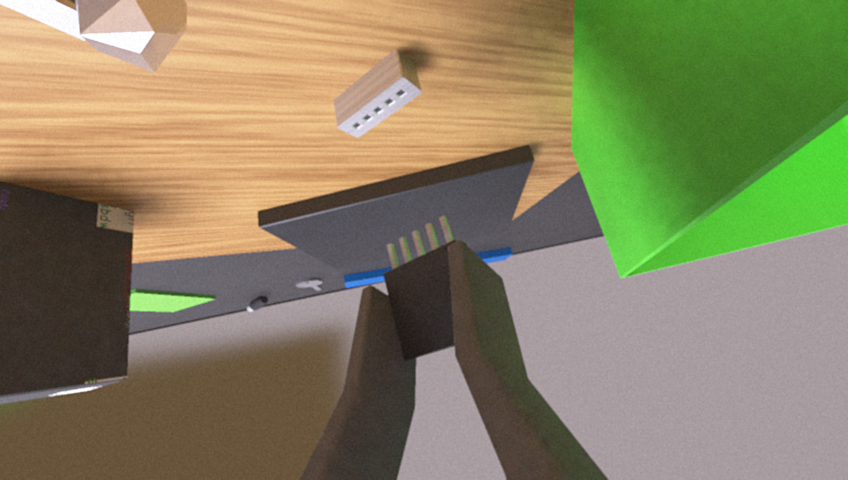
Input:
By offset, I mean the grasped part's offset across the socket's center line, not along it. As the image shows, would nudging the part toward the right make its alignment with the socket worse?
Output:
Yes
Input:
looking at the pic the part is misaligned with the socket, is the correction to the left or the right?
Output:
to the left
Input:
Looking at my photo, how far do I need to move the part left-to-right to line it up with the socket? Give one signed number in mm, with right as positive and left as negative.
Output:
-4 mm
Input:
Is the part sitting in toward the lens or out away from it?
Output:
out
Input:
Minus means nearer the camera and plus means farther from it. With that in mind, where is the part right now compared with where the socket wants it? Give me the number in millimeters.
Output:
+1 mm
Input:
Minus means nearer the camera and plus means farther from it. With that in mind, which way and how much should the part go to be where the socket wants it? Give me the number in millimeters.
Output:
-1 mm
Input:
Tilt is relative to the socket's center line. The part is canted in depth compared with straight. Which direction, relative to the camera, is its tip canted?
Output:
Away from the camera
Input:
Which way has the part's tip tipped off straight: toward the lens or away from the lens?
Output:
Away from the lens, by 2°.
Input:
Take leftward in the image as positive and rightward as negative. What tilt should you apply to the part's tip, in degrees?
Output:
-4°
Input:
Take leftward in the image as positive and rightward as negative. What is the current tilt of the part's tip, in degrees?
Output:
4°
